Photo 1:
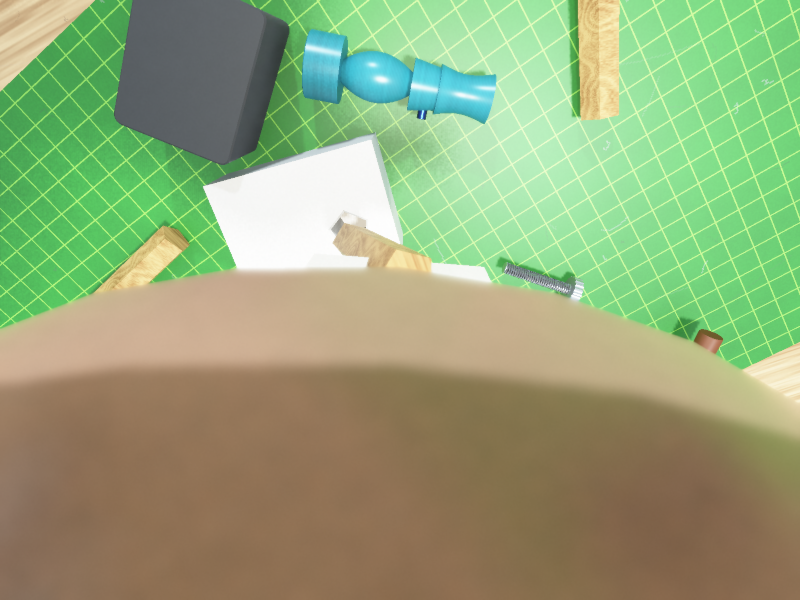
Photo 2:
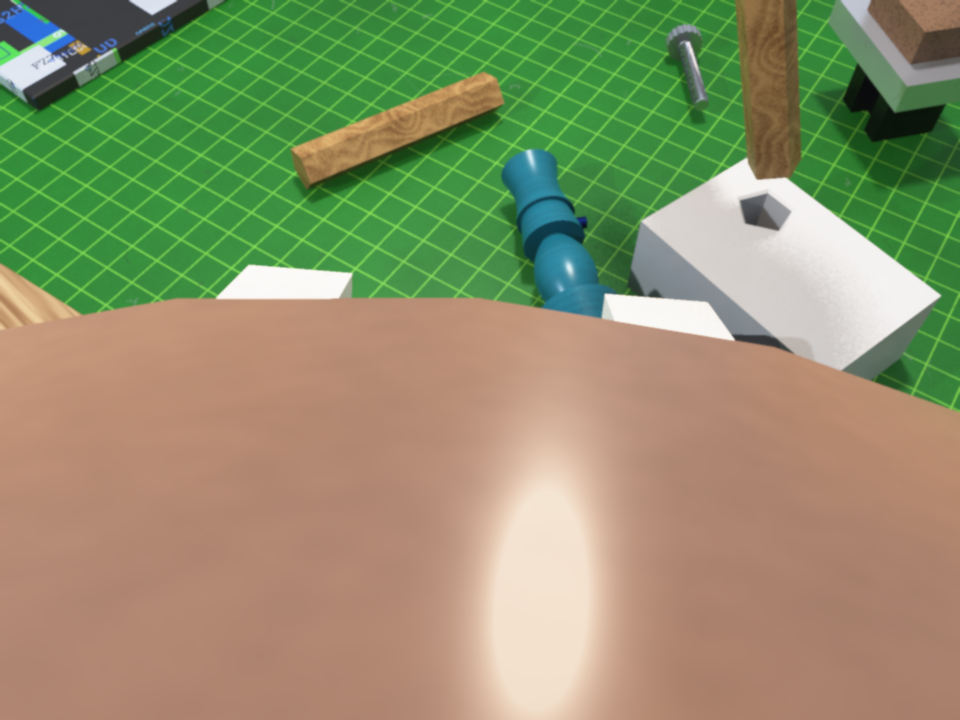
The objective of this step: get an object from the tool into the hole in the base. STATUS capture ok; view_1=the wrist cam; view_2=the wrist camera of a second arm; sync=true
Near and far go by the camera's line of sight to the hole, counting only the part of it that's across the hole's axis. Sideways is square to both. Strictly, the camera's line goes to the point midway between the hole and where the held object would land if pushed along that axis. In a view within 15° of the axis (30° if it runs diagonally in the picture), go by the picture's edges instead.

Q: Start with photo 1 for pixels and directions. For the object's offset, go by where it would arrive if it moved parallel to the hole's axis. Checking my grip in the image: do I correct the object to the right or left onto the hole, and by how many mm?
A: Left, 1.7 mm

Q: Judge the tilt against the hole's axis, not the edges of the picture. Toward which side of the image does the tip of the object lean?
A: Left

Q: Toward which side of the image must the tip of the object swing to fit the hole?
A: Right

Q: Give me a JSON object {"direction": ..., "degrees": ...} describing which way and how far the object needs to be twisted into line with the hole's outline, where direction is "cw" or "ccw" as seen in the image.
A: {"direction": "cw", "degrees": 4.3}

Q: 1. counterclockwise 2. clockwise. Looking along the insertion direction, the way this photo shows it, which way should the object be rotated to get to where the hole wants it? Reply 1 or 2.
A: 2

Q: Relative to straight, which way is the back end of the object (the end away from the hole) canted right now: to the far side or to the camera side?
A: Camera side

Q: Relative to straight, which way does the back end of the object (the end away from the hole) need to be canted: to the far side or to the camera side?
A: Far side

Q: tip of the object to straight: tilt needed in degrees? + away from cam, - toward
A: -15.3°

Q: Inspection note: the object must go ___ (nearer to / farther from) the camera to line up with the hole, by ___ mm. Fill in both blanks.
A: Farther from, 1.1 mm

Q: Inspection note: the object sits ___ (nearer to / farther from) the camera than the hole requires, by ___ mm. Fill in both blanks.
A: Nearer to, 1.1 mm
